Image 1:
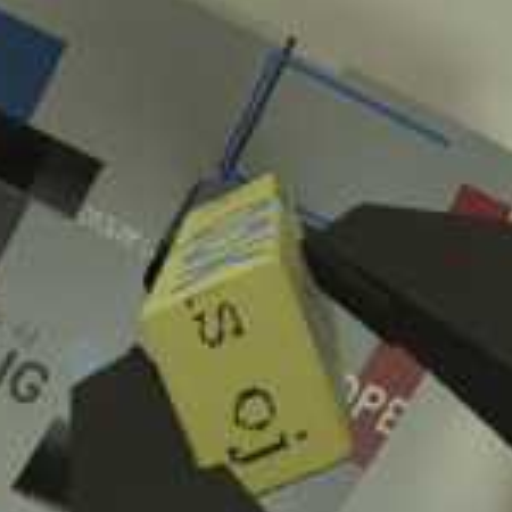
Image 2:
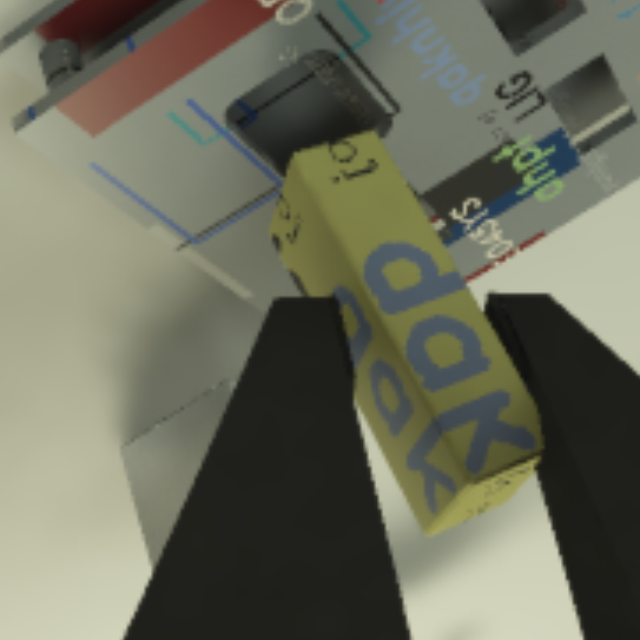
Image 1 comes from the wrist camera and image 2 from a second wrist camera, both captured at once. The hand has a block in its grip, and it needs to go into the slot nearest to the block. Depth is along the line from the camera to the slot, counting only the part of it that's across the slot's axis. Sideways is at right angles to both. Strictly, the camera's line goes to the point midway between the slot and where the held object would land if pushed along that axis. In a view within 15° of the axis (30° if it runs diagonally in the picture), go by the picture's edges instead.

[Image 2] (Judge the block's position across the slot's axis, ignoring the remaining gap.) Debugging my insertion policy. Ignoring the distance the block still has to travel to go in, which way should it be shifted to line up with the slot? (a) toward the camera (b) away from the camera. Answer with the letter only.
a

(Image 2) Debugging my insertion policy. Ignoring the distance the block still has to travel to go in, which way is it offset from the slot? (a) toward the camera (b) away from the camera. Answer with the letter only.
b

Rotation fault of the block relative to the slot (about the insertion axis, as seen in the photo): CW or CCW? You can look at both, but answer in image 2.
CW

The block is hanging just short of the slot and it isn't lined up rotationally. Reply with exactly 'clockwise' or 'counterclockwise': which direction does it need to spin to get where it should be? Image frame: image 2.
counterclockwise

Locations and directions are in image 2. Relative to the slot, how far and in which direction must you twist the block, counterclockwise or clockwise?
Twist it 37.4° counterclockwise.

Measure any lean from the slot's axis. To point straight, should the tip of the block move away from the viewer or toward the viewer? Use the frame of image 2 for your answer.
away

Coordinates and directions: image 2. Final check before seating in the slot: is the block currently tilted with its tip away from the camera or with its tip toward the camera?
It is tilted with its tip 9.4° toward the camera.

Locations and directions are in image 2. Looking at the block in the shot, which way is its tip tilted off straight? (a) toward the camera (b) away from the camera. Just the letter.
a

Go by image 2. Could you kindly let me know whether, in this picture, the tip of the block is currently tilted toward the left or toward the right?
The tip is tilted toward the left.

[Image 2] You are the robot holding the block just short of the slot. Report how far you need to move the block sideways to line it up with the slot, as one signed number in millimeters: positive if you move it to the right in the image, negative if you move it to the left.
+2.1 mm

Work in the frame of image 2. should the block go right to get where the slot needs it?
yes
